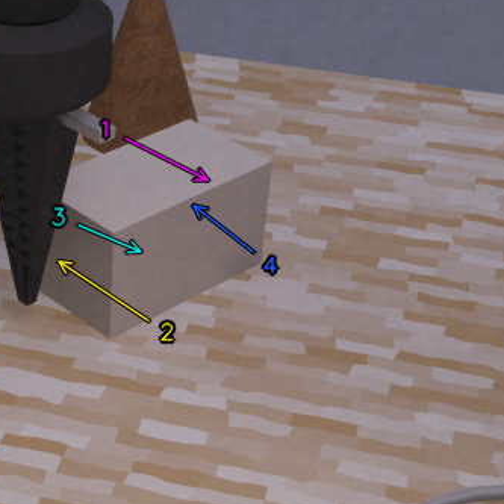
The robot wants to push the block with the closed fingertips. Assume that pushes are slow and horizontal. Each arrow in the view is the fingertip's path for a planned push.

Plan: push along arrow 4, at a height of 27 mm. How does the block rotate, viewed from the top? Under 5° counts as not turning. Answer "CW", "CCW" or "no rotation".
CCW
